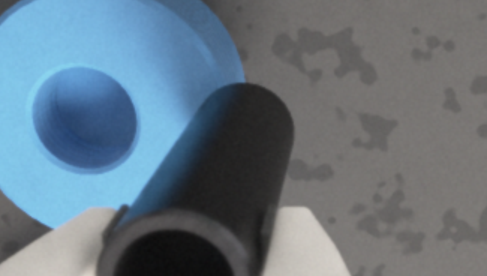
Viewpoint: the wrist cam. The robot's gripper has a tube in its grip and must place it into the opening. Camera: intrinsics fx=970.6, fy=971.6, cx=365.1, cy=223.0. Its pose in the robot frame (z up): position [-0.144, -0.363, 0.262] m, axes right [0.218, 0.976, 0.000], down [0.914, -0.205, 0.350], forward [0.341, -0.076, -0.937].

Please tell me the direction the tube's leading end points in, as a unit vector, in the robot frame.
[0.01, -0.01, -1.00]

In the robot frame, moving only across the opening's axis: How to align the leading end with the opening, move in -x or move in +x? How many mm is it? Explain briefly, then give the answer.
Move right ≈ -40.6 mm, along [0.22, 0.98, 0.00]
Move down in the image ≈ -2.4 mm, along [0.98, -0.22, 0.00]
x: -40.6 × 0.22 + -2.4 × 0.98 = -11.3 mm
Final answer: -x, 11.3 mm

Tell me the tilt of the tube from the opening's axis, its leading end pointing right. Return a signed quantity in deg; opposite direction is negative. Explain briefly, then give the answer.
Leading end at [244, 132]
50 mm back along its center line: [216, 194]
If it were straight, that would be at [215, 197]
The difference has a component of 1.2 px right
At about 4.99 px/mm, that's 1.2 / 4.99 = 0.2 mm
Its tail end leans asin(0.2 / 50) = 0° that way
Final answer: 0

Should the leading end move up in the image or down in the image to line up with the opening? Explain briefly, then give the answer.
Leading end at [244, 132], opening at [83, 120]
Gap along the axis ≈ 2.4 mm
Pushed straight in, it lands at [245, 129]
Its miss has a component of 9.5 px down in the image
Scale that way ≈ 3.89 px/mm
Offset = 9.5 / 3.89 = 2.4 mm
Final answer: up

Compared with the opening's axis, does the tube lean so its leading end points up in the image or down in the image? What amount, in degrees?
down, 1°

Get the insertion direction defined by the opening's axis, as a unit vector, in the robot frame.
[0.00, 0.00, -1.00]

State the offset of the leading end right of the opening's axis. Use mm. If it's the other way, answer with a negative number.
+40.6

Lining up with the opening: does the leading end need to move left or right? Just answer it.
left

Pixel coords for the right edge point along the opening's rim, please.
[135, 120]

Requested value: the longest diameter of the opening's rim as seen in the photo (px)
109 px

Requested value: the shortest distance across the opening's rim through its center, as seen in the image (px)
97 px

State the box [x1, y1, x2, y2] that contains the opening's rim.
[30, 68, 135, 169]

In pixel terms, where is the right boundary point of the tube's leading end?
[294, 132]

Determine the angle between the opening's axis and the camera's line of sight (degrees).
21°

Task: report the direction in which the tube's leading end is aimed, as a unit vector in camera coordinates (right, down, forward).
[0.00, -0.34, 0.94]

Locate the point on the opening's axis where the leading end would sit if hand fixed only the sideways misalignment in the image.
[80, 122]
